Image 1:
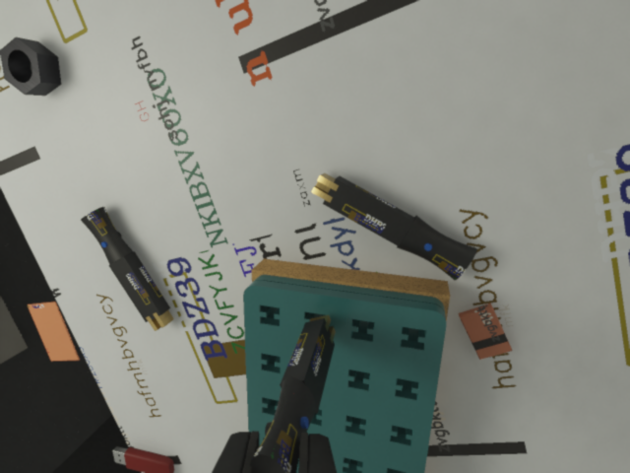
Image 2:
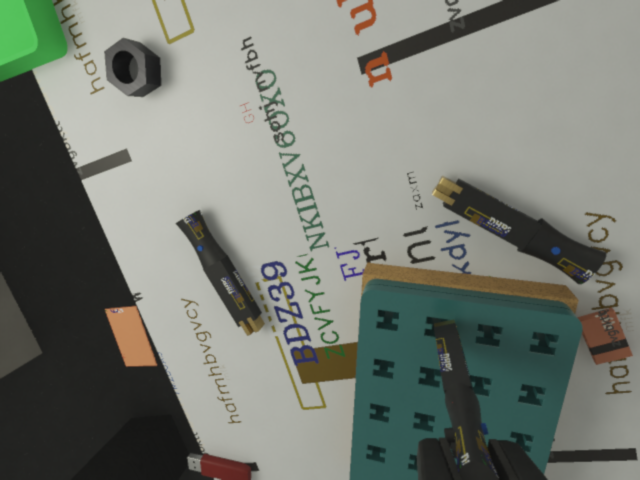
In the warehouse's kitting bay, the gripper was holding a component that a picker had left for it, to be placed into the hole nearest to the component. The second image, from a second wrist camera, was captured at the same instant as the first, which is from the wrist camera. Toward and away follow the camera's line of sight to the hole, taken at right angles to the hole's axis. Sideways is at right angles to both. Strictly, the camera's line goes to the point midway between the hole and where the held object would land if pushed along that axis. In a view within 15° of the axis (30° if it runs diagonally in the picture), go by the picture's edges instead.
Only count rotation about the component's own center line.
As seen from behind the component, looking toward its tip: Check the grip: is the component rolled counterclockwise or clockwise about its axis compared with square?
Counterclockwise
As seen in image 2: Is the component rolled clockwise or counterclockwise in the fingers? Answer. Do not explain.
Counterclockwise
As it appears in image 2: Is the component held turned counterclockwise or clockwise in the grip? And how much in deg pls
Counterclockwise, 22°
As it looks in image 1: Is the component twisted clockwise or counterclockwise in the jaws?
Counterclockwise
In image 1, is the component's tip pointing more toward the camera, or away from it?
Away
